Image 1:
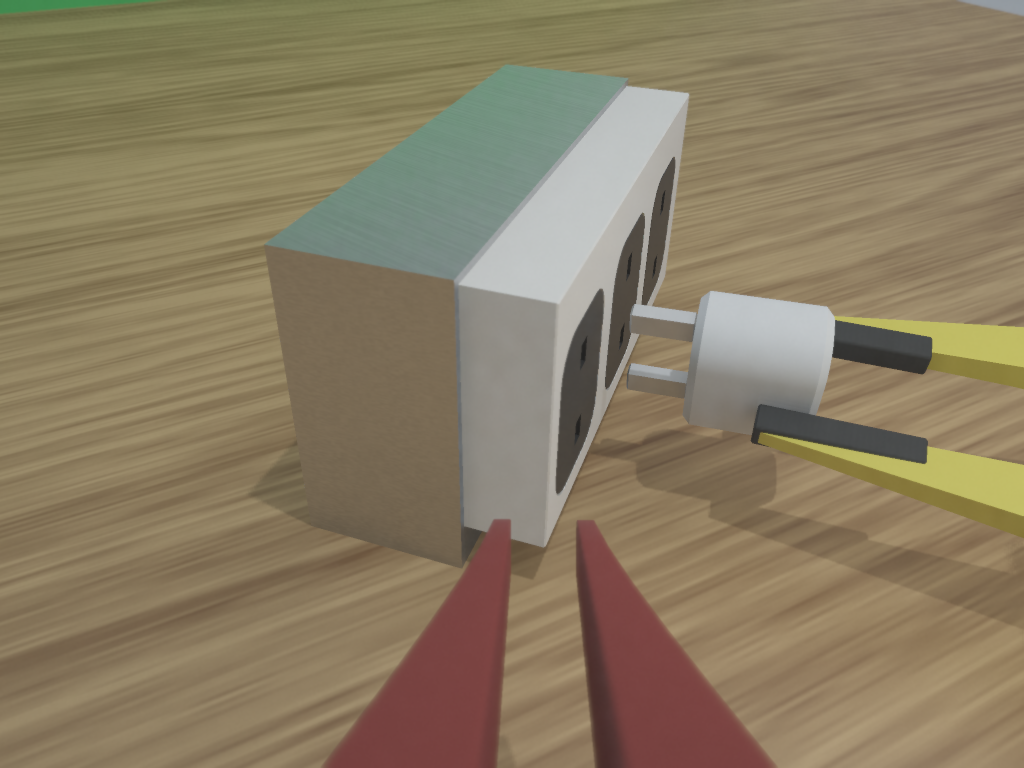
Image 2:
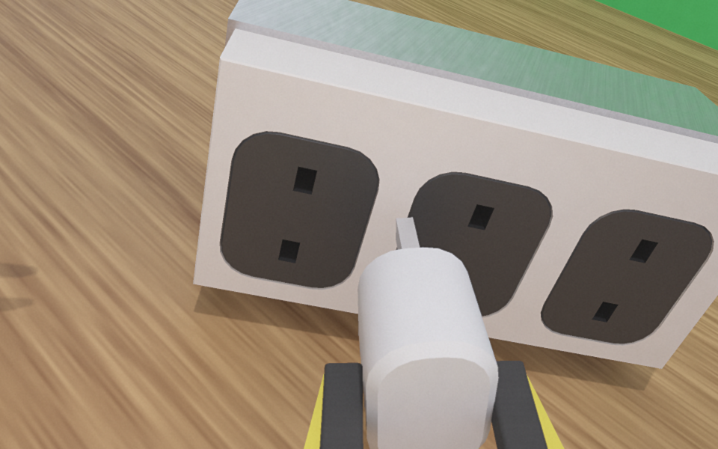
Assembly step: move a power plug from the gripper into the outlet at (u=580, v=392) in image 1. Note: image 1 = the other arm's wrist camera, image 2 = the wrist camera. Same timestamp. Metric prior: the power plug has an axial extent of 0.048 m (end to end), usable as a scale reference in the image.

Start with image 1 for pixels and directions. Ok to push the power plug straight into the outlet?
Not yet. Swing the power plug's tail end 2 deg toward the bottom of the picture and 2 deg to the near side, pivoting on its tip. Roll it 15 deg clockwise, as seen from its tail end. Move the power plug 1.31 cm toward the bottom of the picture and 2.55 cm to the near side. Then push it straight in.
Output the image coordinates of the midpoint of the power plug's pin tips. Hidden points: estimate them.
(629, 348)
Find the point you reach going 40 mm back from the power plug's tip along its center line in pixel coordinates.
(788, 372)
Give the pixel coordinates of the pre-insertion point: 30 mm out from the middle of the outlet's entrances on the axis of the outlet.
(709, 420)
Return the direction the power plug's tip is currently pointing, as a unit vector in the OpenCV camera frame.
[-0.96, -0.16, 0.23]
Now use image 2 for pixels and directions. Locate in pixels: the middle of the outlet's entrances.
(296, 217)
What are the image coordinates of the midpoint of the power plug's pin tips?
(402, 262)
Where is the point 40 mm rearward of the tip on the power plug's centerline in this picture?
(426, 386)
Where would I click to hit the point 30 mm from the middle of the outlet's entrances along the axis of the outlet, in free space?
(284, 297)
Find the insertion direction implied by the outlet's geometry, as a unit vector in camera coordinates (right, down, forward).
[0.00, -0.57, 0.82]
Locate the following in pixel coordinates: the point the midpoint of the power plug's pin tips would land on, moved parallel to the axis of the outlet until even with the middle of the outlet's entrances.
(401, 250)
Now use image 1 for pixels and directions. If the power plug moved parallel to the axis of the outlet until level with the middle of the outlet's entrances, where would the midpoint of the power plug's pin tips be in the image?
(609, 344)
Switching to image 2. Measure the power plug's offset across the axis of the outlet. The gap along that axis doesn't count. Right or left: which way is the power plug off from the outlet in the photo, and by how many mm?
Right, 27.0 mm
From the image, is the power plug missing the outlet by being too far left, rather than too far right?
No
